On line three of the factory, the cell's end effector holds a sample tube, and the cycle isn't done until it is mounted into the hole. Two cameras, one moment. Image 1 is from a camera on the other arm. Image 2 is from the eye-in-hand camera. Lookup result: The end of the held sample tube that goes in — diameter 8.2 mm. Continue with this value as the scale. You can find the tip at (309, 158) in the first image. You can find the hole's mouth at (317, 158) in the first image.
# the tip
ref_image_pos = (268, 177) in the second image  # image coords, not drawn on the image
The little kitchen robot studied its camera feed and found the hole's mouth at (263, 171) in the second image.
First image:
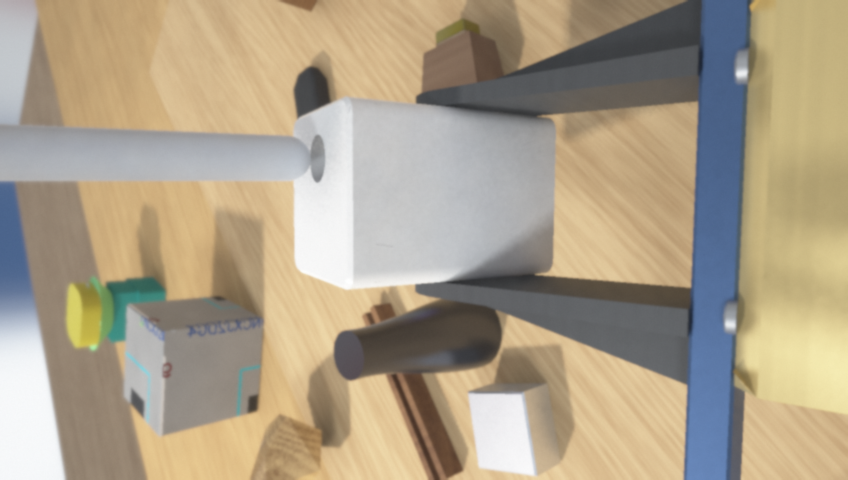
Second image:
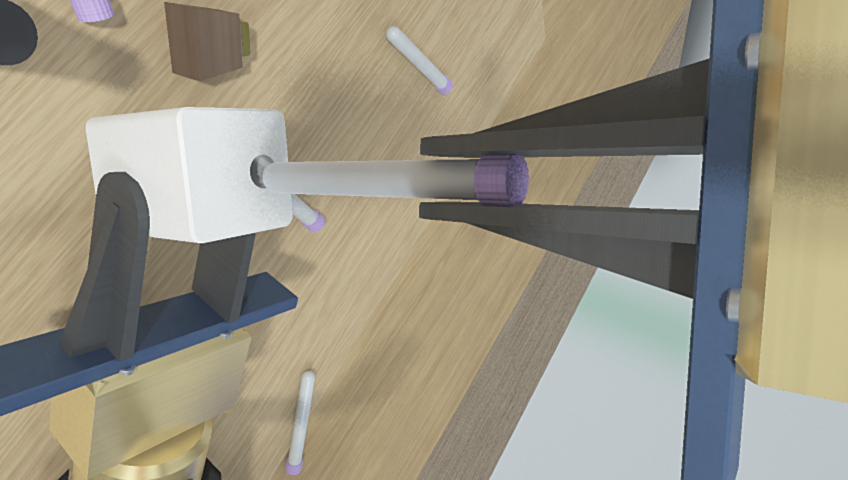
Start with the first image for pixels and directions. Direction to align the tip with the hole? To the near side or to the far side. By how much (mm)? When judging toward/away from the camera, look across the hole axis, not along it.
1.6 mm to the far side
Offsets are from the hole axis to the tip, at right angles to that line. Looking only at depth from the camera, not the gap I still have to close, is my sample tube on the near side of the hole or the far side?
It's on the near side.
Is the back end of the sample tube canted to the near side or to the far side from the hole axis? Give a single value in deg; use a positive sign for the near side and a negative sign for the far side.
0
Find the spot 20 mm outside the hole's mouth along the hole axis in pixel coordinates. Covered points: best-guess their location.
(204, 154)
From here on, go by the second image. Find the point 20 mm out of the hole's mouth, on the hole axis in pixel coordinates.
(316, 171)
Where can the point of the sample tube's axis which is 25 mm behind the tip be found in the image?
(335, 178)
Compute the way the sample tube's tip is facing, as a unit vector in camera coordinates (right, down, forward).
[-0.81, -0.07, 0.58]
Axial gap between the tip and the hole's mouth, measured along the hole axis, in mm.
2.0 mm
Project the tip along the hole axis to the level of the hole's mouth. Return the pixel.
(263, 177)
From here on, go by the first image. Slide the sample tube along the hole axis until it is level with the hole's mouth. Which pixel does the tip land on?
(320, 159)
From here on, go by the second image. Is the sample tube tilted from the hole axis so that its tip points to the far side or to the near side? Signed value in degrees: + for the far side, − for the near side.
1
